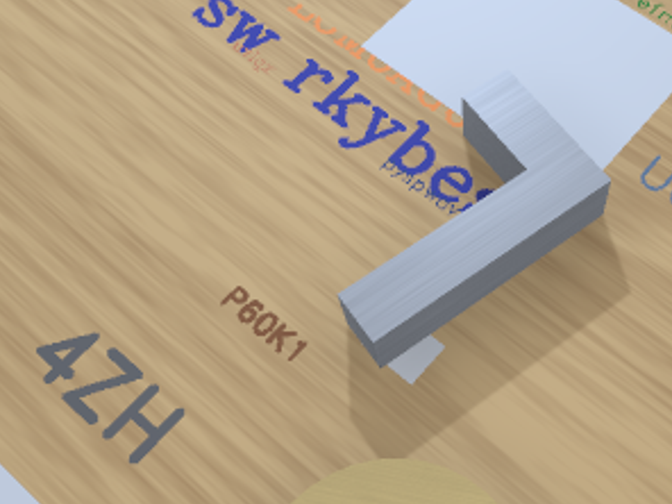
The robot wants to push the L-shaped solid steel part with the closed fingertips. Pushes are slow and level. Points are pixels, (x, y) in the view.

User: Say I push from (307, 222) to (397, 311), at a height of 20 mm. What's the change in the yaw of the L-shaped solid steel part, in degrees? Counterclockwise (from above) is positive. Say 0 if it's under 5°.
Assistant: 24
